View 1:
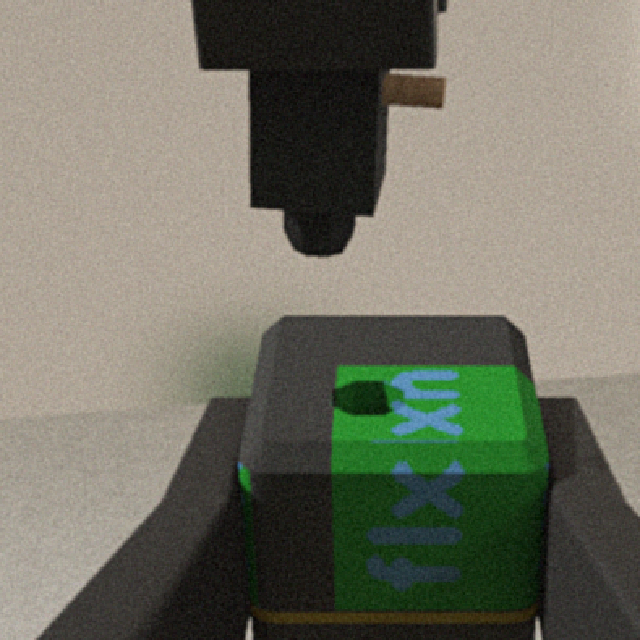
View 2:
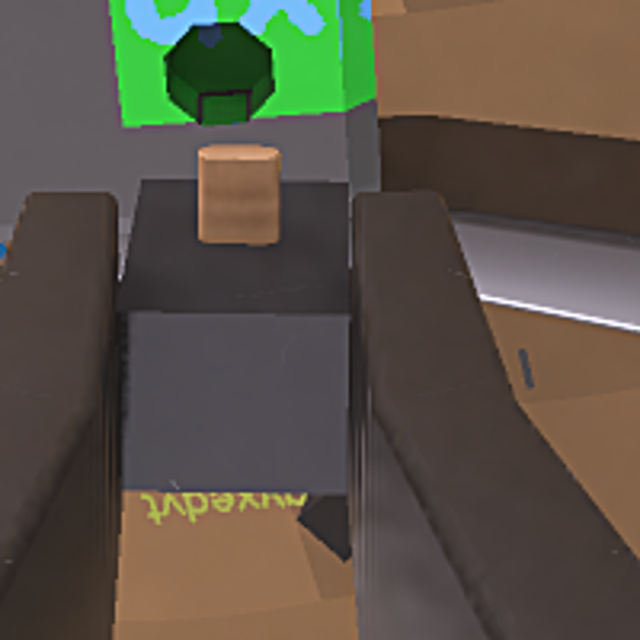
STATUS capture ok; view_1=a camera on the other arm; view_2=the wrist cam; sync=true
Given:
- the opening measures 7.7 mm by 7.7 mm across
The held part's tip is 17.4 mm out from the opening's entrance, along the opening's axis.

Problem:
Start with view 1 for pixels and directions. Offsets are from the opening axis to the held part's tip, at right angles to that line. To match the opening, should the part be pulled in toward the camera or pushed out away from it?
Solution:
Pushed out

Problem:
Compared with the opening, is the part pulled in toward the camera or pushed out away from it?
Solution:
Pulled in

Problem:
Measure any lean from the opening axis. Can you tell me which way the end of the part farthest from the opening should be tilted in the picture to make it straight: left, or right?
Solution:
Left

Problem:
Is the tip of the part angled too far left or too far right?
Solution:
Too far left

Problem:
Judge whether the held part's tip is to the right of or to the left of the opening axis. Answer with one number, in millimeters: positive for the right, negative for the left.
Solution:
-4.6

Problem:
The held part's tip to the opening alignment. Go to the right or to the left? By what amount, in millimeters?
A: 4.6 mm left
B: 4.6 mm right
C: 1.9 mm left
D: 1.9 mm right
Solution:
B

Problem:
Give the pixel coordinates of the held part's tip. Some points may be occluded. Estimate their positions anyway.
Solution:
(319, 248)

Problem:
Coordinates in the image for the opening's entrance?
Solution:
(368, 398)

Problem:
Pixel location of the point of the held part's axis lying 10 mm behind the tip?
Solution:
(321, 145)

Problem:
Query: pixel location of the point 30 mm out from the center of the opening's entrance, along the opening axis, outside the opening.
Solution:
(364, 111)

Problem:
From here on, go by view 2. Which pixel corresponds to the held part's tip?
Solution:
(248, 229)

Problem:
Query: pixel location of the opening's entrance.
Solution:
(219, 74)

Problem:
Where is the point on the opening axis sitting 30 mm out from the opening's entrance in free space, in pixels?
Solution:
(211, 249)

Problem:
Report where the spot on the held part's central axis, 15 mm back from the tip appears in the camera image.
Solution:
(239, 319)

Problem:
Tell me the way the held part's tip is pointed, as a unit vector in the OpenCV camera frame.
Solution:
[0.02, -0.42, 0.91]

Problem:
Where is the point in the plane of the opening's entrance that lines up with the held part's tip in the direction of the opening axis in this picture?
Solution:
(250, 131)

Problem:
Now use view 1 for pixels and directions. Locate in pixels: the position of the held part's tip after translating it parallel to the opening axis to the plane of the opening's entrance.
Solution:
(324, 406)
